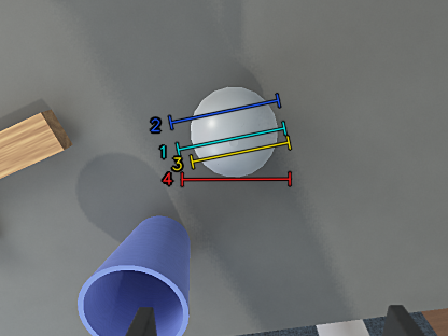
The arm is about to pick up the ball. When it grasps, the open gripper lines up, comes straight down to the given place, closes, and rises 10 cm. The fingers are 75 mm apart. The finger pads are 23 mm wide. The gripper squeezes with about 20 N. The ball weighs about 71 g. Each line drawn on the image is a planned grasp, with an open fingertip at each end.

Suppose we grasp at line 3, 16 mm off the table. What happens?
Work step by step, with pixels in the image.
Open fingertips: (192, 161) and (288, 142)
Way in: clear.
The fingers overlap it by 44 mm from their tips.
Width at the pads: 59 mm
Once gripped, the pads press on it about 10° from head-on.
Weight: about 71 g
Center of mass: (234, 133), 18 mm horizontally from the middle of where it's gripped
The pads can hold that.
Answer: It's held firmly, and lifts cleanly.
